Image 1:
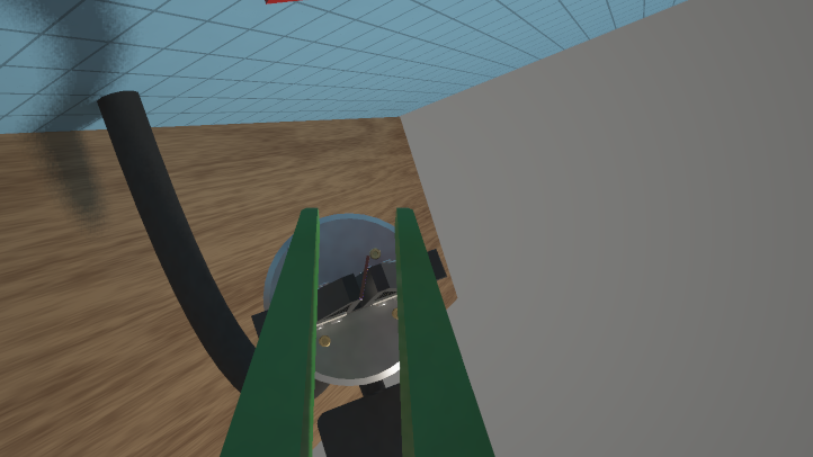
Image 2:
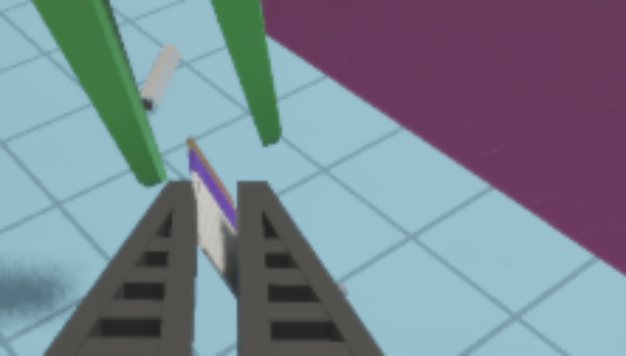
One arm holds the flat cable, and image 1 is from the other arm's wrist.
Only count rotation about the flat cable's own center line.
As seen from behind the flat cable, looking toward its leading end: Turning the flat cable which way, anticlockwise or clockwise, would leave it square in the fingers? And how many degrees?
clockwise, 30.3°

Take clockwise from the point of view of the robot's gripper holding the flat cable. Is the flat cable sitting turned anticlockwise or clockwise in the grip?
anticlockwise
